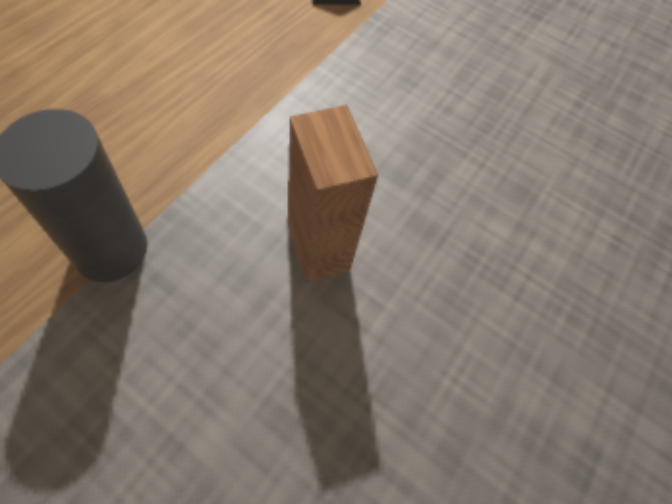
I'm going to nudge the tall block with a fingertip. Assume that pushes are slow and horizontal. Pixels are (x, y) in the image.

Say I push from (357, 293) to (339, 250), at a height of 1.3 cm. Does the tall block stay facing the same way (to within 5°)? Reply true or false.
false
